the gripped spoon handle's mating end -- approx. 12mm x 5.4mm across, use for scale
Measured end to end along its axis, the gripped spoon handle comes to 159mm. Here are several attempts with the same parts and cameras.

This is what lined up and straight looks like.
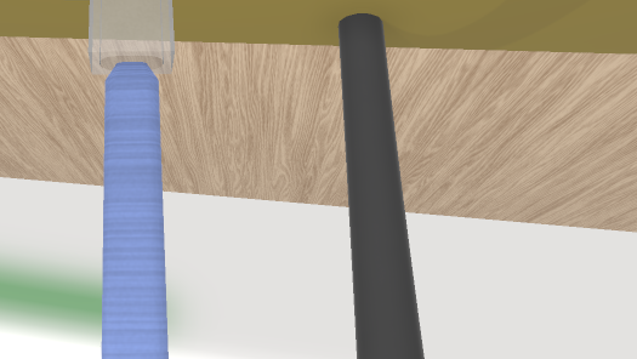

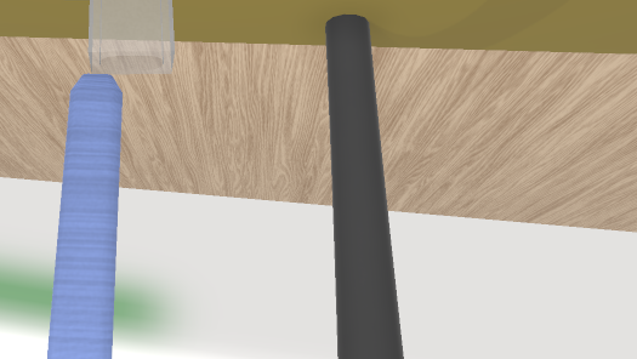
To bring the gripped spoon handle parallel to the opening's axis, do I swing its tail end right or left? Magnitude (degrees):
2° right
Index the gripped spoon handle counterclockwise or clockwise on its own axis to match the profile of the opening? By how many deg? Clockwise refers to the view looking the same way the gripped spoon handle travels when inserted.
0°
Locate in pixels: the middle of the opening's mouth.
(131, 63)
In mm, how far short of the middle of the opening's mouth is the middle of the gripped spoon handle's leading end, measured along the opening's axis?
2 mm

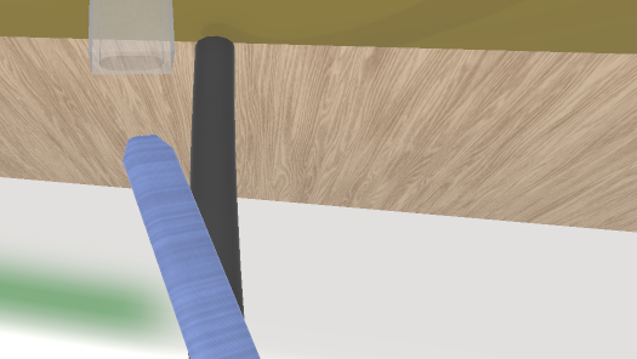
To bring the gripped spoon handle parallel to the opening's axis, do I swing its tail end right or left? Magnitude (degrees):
18° left
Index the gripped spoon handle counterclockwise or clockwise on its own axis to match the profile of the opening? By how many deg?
24° counterclockwise
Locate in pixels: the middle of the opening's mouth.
(131, 63)
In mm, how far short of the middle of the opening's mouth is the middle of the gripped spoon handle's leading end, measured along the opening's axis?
17 mm

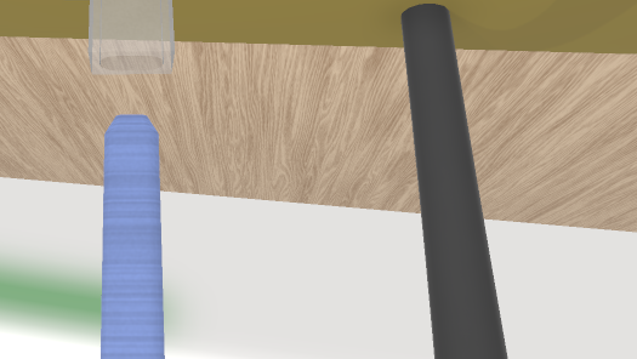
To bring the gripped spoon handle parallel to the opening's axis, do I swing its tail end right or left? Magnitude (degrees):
0°
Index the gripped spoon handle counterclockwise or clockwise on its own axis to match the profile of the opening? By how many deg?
1° counterclockwise
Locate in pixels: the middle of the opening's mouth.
(131, 63)
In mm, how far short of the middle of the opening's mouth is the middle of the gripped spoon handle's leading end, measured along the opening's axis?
11 mm

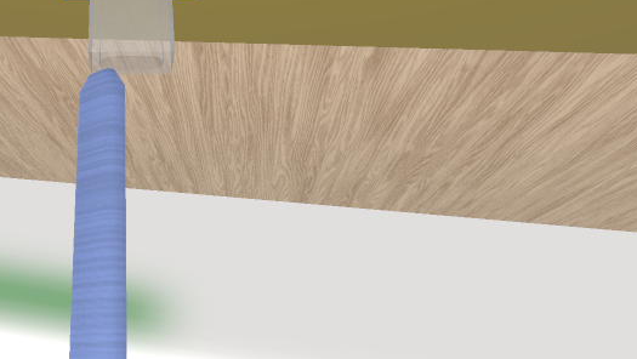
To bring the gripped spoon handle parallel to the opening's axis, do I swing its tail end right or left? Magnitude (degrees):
0°
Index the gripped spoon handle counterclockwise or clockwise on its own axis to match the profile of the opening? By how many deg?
41° clockwise
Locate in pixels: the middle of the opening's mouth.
(131, 63)
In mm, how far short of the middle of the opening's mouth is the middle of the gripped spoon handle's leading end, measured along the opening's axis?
2 mm

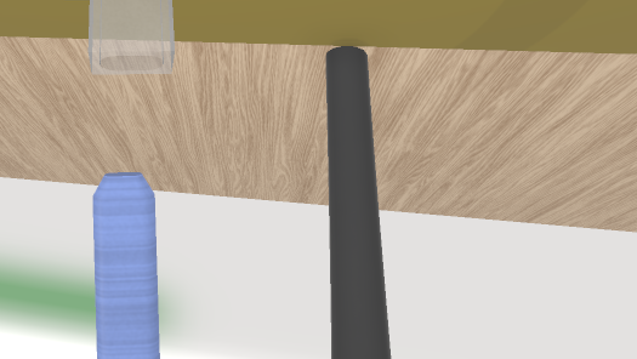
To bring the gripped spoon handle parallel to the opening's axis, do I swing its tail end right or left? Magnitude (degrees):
1° left
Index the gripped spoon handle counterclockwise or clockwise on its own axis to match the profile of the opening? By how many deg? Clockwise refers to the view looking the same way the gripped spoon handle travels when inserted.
1° counterclockwise
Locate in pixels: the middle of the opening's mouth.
(131, 63)
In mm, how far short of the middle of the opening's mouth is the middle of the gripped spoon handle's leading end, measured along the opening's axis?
27 mm

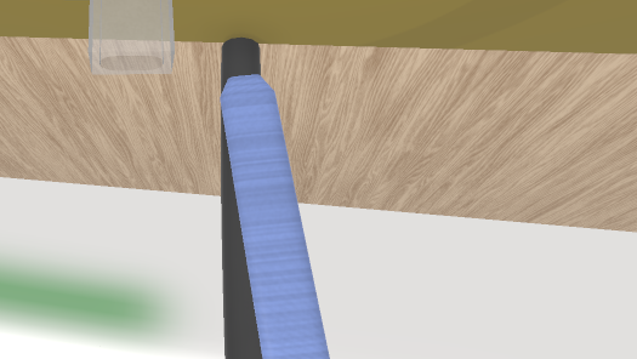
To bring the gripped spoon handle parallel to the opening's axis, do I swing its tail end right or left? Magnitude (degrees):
4° left
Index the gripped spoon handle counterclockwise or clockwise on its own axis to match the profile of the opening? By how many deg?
1° clockwise
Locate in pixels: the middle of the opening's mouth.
(131, 63)
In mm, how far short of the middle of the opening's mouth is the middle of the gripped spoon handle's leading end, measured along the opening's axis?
5 mm

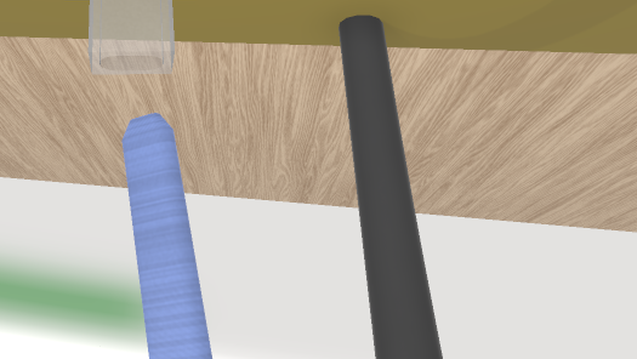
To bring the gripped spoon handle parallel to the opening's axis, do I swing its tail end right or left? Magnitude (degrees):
7° left
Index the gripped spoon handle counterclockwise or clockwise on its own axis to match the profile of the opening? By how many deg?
27° clockwise
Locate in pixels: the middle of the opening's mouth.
(131, 63)
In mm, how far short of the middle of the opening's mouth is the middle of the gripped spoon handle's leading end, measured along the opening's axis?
12 mm
